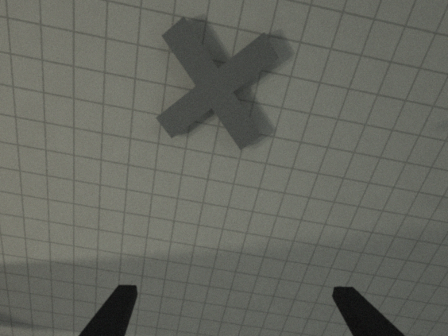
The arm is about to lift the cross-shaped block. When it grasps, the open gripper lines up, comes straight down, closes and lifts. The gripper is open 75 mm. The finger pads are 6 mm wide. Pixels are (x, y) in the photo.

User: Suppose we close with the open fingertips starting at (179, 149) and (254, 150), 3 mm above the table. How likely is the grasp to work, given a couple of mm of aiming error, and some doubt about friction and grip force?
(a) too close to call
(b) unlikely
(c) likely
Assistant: b
